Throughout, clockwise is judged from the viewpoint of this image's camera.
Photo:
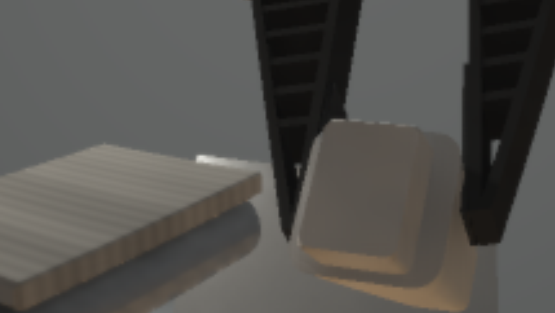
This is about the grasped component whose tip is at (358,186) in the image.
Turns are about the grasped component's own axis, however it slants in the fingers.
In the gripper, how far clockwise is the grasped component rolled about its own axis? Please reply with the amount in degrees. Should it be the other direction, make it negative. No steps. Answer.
12
